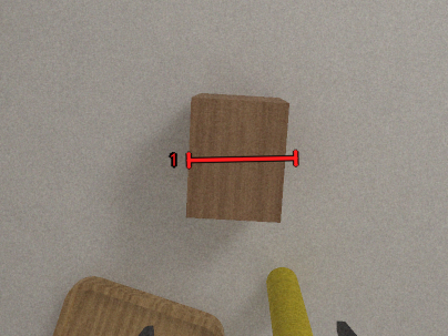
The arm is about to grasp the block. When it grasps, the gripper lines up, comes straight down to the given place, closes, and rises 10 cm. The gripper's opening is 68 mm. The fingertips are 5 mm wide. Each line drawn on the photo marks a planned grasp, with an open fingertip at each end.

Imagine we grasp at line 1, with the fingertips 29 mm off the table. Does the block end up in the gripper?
Yes.
